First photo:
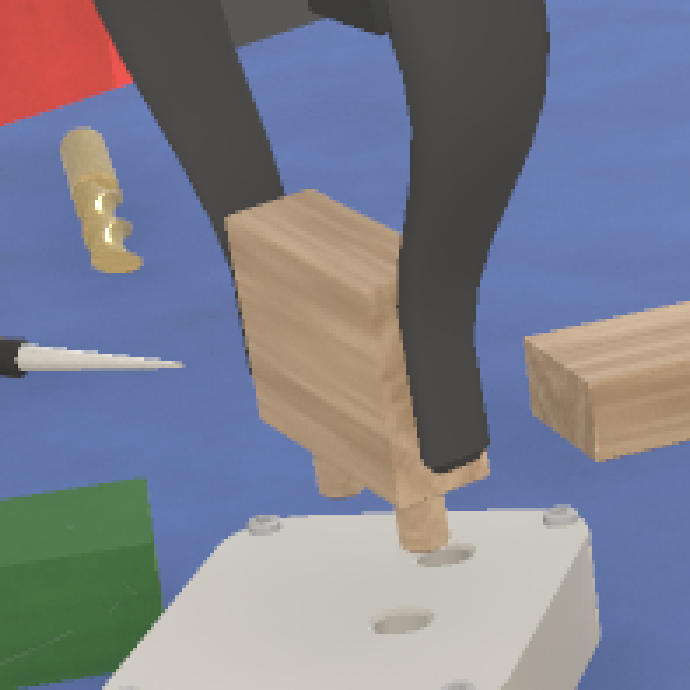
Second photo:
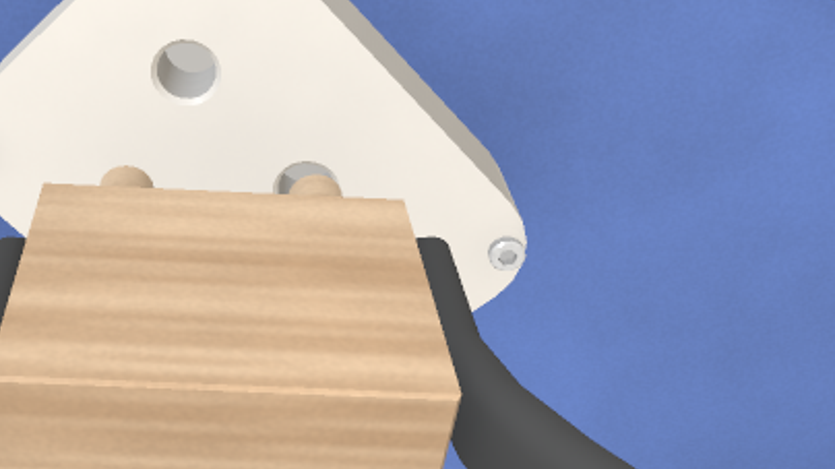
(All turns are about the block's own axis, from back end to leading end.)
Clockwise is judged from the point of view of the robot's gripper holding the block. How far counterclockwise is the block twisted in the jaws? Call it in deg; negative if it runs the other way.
-3
